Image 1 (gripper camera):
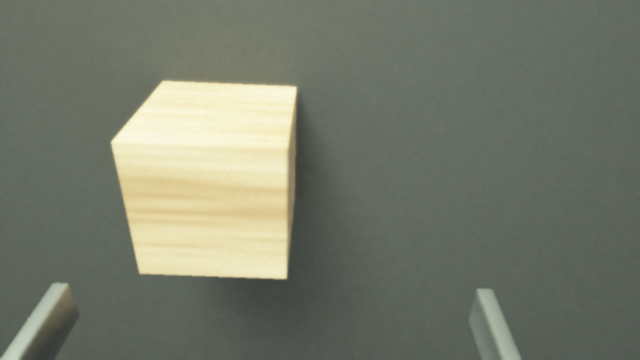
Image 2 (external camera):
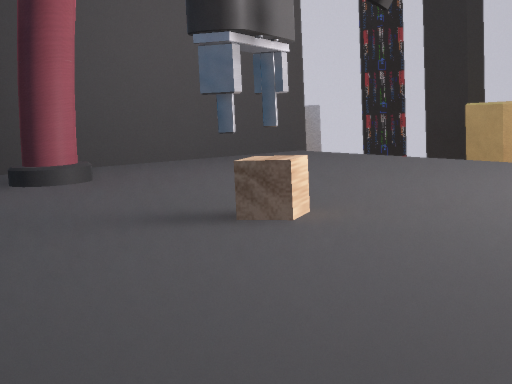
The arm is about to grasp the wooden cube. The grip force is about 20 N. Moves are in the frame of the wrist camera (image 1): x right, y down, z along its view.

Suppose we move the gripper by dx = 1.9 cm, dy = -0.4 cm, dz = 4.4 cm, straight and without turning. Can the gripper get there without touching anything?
No.

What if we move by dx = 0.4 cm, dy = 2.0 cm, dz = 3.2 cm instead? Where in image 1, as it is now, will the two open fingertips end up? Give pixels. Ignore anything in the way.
(148, 338) and (450, 342)

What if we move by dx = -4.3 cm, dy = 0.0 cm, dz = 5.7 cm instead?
(37, 255) and (290, 258)
